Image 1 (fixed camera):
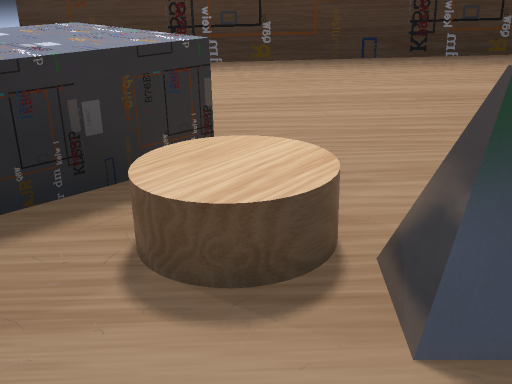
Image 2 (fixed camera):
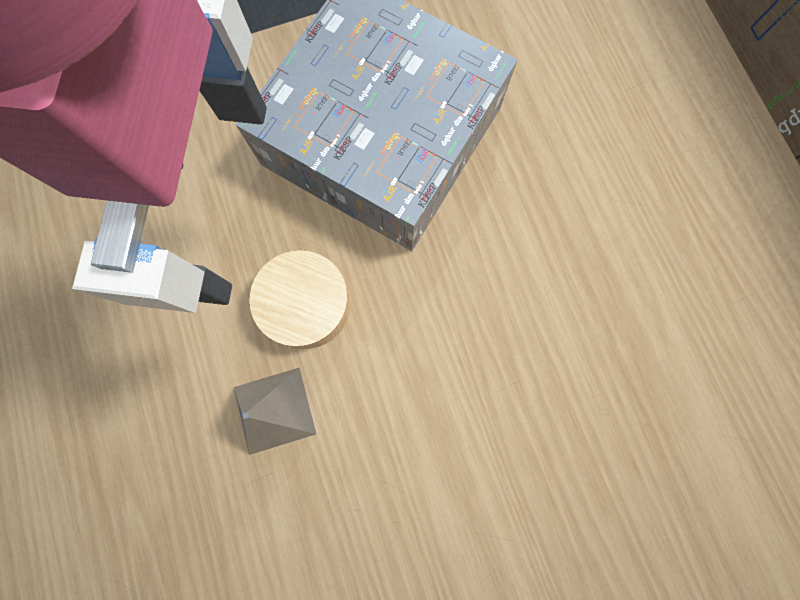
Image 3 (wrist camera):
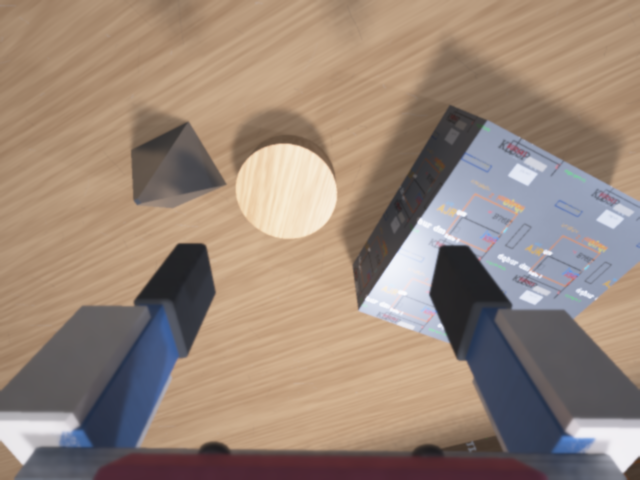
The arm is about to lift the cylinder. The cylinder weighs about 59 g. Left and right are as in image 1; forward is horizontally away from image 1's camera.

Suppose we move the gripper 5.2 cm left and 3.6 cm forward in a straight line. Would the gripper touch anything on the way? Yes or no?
No
